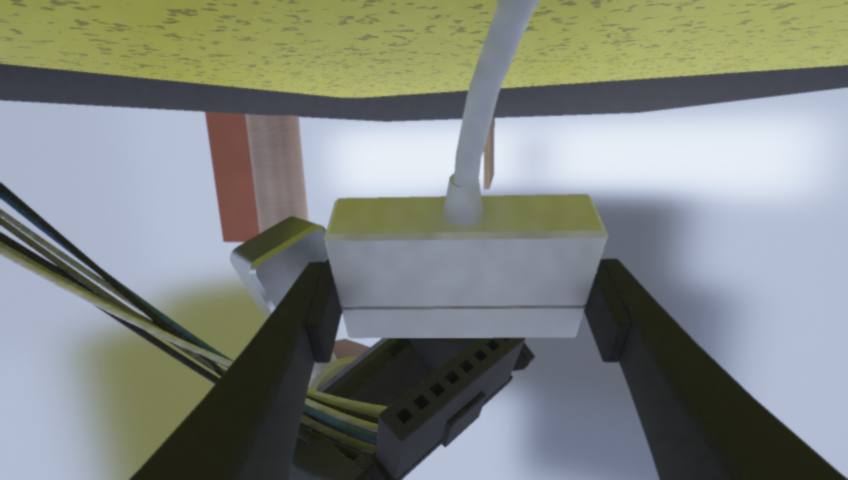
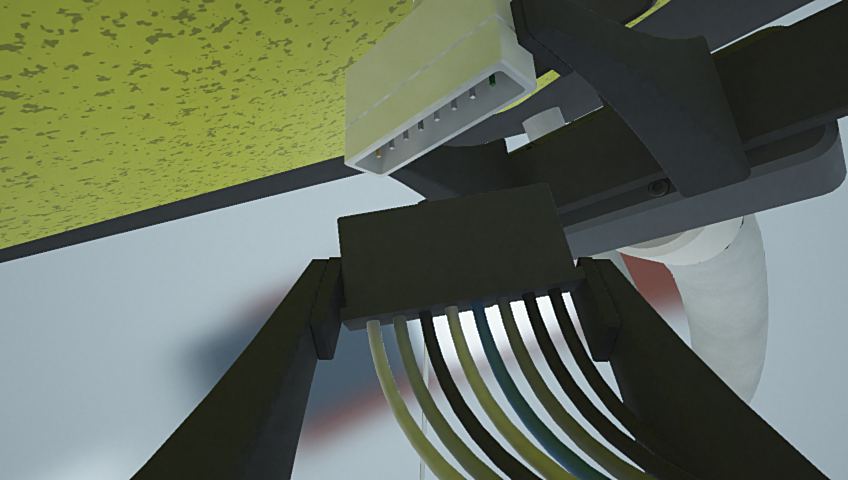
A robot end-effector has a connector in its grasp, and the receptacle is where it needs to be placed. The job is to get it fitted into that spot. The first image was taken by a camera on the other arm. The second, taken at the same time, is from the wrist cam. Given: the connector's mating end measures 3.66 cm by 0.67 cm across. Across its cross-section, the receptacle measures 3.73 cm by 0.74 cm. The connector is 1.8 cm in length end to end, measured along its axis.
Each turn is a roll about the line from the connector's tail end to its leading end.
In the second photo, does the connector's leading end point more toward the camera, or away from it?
away

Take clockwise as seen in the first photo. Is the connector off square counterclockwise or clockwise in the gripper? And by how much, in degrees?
0.6 degrees clockwise

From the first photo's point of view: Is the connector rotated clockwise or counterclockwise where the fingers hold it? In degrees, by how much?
0.6 degrees clockwise
